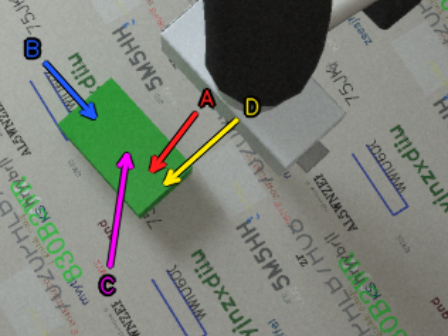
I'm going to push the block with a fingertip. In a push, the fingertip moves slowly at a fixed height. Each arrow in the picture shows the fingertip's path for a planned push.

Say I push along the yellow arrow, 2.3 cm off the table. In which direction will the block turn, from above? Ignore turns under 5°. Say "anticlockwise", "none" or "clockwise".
clockwise
